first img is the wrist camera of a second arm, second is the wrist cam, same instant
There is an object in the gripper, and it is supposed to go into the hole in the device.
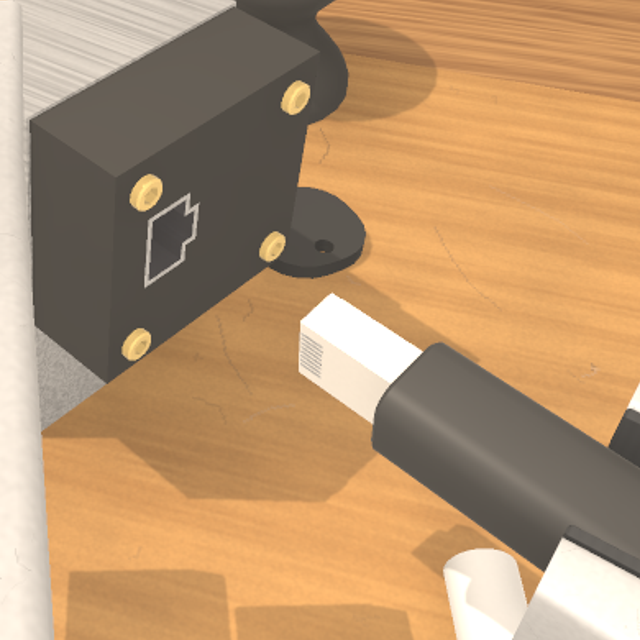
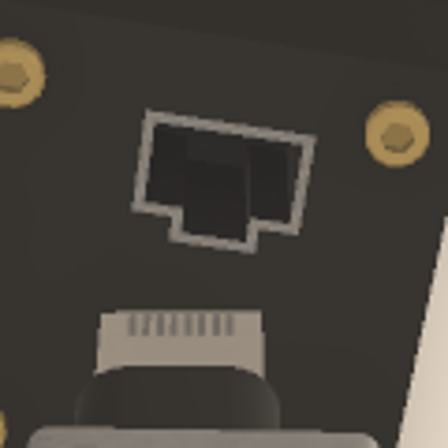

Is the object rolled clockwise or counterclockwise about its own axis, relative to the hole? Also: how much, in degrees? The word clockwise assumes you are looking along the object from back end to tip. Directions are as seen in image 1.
9° counterclockwise

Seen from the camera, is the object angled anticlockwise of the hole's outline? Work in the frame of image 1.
Yes

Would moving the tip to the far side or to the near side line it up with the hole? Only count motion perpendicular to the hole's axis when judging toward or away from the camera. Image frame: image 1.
Near side
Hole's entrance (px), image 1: x=166, y=240
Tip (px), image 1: x=313, y=332
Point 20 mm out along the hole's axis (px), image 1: x=272, y=313
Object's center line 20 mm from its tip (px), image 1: x=436, y=415
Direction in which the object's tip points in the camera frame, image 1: [-0.67, -0.48, 0.56]
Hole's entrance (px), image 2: x=223, y=173
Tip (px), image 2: x=182, y=351
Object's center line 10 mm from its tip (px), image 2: x=180, y=418
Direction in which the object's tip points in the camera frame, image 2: [-0.06, -0.58, 0.81]
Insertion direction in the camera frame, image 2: [-0.06, -0.58, 0.81]
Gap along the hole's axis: 24.8 mm
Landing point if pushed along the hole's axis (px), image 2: x=187, y=207
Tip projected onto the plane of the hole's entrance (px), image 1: x=181, y=242
